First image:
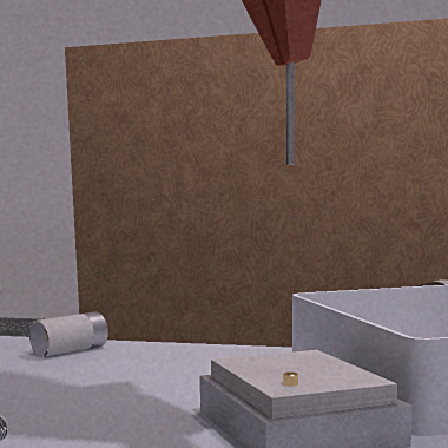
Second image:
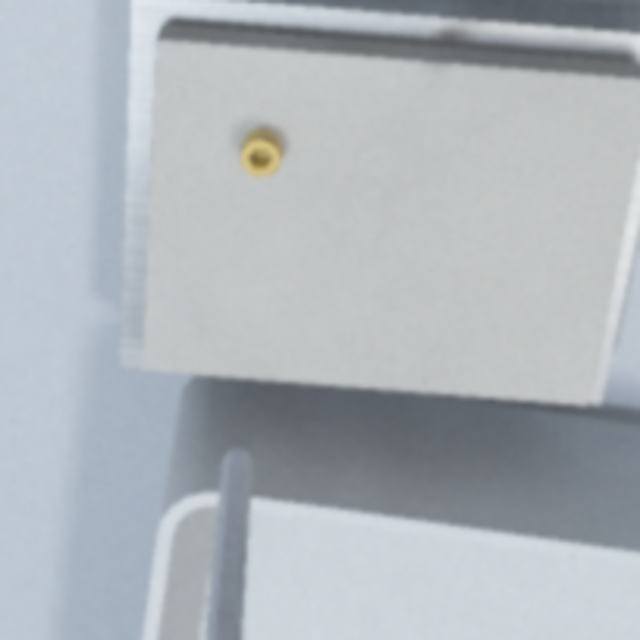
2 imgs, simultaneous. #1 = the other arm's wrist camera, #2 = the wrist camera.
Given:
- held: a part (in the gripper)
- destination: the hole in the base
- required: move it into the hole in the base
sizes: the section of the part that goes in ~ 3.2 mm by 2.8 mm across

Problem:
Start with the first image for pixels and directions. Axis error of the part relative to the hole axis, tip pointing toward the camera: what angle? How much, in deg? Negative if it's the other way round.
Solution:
0
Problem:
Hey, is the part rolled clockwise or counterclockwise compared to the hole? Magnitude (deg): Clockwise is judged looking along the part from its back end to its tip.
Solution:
Hard to tell from this view: somewhere between 28 deg clockwise and 11 deg counterclockwise. I'd look again from closer, or from another side.
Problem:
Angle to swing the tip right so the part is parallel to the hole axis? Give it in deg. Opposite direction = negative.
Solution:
0
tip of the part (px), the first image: [290, 165]
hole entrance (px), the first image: [290, 373]
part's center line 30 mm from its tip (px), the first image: [290, 90]
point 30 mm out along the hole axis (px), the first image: [290, 306]
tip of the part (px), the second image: [237, 460]
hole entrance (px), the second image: [260, 158]
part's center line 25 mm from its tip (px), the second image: [225, 614]
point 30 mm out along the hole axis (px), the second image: [254, 232]
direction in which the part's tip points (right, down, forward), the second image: [0.02, -0.45, 0.89]
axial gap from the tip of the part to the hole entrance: 89.6 mm
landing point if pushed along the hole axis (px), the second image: [261, 158]
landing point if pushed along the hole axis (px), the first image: [290, 373]
